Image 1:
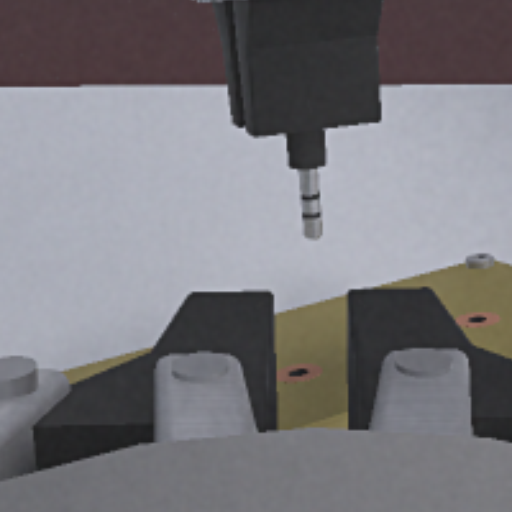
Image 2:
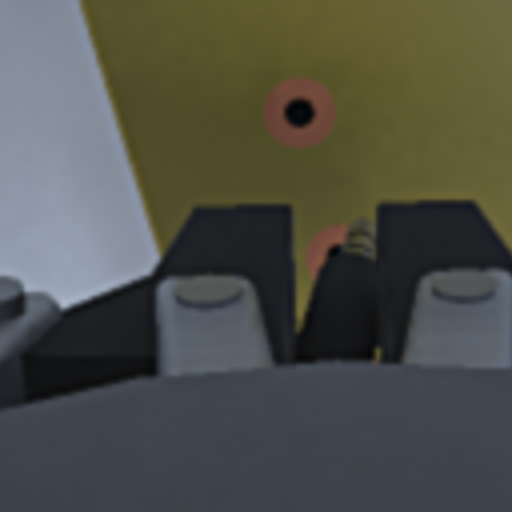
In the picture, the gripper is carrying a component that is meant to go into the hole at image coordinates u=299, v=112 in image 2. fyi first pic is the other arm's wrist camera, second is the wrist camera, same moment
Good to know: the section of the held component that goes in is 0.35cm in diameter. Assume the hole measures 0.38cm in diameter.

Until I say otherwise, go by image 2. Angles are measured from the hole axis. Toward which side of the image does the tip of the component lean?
Right

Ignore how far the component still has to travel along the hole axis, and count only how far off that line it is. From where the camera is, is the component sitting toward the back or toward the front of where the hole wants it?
back

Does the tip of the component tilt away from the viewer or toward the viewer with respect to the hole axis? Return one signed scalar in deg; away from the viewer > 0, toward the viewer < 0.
-1
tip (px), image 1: (313, 237)
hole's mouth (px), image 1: (298, 373)
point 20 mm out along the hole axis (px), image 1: (283, 266)
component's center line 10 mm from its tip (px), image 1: (309, 185)
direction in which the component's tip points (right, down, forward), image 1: [0.08, 0.95, 0.31]
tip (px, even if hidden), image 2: (363, 231)
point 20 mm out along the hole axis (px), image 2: (295, 159)
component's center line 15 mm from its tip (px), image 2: (350, 288)
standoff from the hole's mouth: 23 mm
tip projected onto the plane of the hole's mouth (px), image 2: (358, 169)
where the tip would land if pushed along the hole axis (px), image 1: (328, 353)

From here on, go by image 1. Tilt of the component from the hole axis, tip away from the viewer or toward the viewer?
away

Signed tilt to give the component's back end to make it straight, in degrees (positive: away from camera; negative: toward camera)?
+6°
